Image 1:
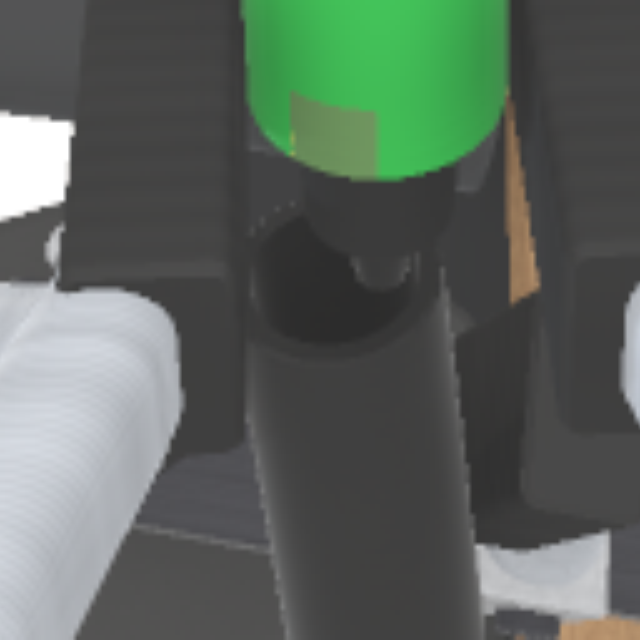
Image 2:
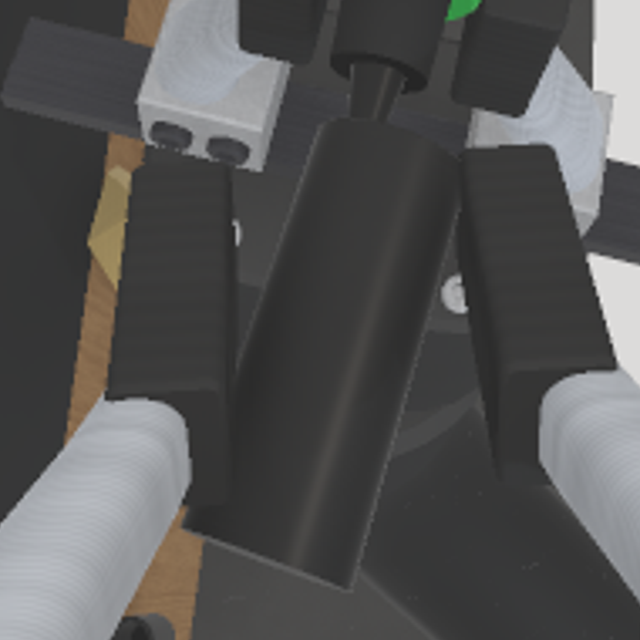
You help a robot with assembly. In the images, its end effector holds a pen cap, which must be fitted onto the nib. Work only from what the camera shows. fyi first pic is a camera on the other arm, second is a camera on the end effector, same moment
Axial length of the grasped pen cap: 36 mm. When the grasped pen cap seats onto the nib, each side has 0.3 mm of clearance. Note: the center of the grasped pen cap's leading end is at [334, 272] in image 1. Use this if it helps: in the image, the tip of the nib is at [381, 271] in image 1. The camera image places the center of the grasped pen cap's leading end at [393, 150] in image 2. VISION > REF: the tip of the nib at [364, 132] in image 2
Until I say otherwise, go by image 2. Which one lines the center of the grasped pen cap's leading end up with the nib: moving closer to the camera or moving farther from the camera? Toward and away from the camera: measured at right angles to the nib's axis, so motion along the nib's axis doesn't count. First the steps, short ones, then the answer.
Image 2: leading end at [393, 150], nib at [364, 132]
Image 1: leading end at [334, 272], nib at [381, 271]
Let g be the gap along the axis, d the offset away from image 2's camera, and s the offset to the right in image 2
s ≈ 3.1 mm
In image 2 it looks 1.0 mm out along the axis: 0.95 g + 0.3 d = 1.0
In image 1 it looks 0.0 mm out along the axis: 0.69 g + 0.72 d + 0.03 s = 0.0
Solving: g = 1.6 mm, d = -1.6 mm
Final answer: farther
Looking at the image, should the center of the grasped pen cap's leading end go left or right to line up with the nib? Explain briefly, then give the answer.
Leading end at [393, 150], nib at [364, 132]
Gap along the axis ≈ 1.5 mm
Pushed straight on, it lands at [397, 135]
Its miss has a component of 32.6 px right
Scale that way ≈ 10.54 px/mm
Offset = 32.6 / 10.54 = 3.1 mm
Final answer: left
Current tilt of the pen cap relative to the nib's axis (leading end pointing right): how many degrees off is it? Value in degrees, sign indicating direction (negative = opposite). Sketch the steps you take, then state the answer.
Leading end at [393, 150]
30 mm back along its center line: [288, 483]
If it were straight, that would be at [317, 493]
The difference has a component of 29.8 px left
At about 12.02 px/mm, that's 29.8 / 12.02 = 2.5 mm
Its tail end leans asin(2.5 / 30) = 5° that way, so its leading end points right
Final answer: 5
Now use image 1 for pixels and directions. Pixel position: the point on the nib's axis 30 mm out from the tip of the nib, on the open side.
[387, 584]
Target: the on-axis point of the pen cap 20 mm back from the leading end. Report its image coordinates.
[364, 479]
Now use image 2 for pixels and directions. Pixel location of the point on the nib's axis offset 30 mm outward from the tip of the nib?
[285, 465]
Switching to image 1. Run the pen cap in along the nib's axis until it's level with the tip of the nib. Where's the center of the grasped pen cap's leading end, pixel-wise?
[333, 255]
